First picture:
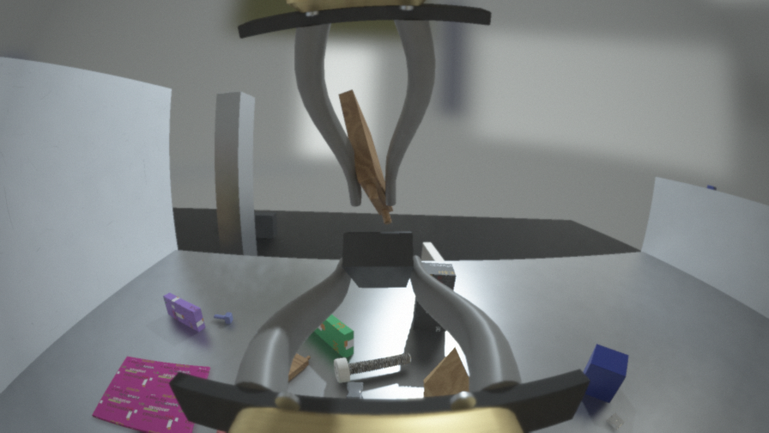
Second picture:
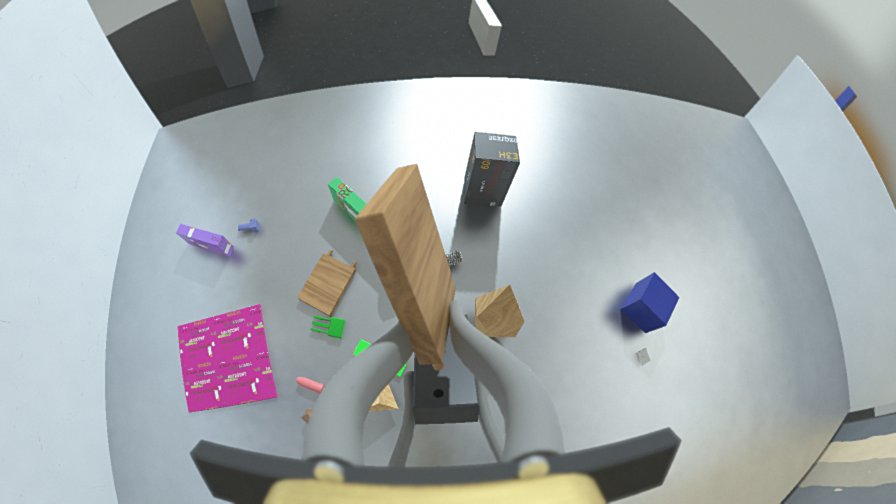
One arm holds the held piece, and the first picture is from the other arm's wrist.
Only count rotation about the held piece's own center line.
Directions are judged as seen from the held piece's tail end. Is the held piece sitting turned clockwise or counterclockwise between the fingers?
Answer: Clockwise
